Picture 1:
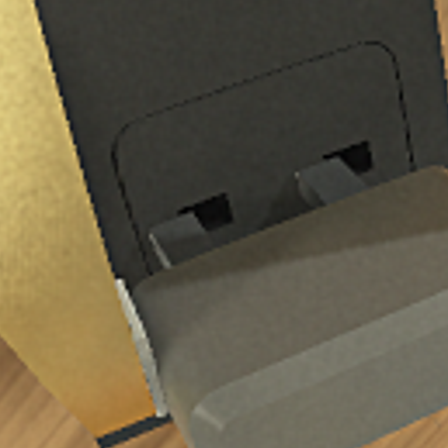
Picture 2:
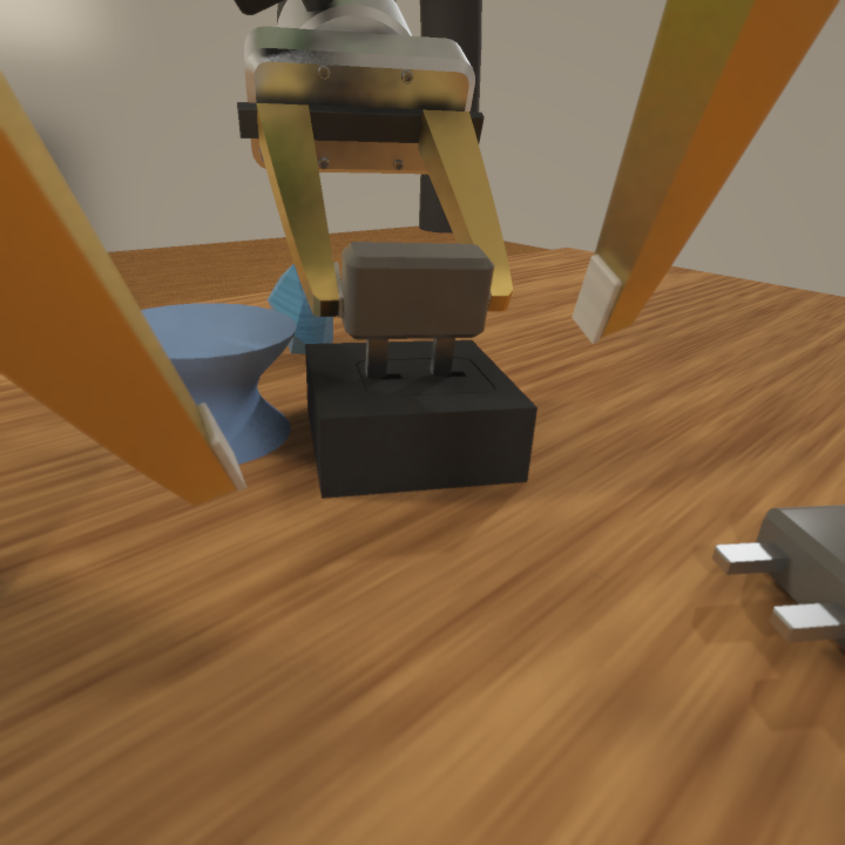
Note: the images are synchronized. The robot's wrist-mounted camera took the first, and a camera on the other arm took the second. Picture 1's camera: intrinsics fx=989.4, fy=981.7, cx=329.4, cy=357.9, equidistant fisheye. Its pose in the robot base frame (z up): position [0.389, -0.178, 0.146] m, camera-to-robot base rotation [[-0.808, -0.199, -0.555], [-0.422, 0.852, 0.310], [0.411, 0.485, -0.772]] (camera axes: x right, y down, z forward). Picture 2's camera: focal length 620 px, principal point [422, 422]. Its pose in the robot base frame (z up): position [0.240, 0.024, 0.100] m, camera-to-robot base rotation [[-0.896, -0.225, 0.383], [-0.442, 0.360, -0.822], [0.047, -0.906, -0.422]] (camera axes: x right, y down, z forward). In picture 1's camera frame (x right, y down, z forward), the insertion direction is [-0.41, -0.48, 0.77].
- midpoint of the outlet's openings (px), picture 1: [279, 188]
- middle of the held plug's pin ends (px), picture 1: [246, 201]
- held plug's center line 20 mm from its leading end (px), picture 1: [308, 279]
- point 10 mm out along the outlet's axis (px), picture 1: [307, 214]
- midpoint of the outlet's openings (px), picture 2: [423, 375]
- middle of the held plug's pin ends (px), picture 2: [408, 374]
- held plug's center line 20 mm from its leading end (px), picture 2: [413, 319]
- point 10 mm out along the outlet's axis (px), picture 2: [424, 346]
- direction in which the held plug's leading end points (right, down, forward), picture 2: [-0.09, 0.83, 0.55]
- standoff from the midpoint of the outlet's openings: 0.5 mm
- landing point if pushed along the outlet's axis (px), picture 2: [408, 375]
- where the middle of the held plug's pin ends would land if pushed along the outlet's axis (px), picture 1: [244, 200]
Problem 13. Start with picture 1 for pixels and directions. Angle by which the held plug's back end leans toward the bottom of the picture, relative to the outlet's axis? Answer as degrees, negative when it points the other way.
9
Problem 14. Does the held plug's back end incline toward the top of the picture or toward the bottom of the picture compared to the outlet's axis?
down
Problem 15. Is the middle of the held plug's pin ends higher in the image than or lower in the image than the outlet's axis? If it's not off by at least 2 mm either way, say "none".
none
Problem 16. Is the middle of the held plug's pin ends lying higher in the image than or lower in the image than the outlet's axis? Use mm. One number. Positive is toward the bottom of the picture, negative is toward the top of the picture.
0.8
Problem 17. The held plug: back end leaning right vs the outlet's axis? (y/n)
yes
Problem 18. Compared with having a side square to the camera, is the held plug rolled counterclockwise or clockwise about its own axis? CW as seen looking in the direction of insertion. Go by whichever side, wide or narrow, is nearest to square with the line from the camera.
clockwise
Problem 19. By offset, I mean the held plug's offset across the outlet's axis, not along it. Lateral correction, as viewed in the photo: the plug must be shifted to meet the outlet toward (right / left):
Right
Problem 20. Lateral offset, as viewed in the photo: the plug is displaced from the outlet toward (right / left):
Left
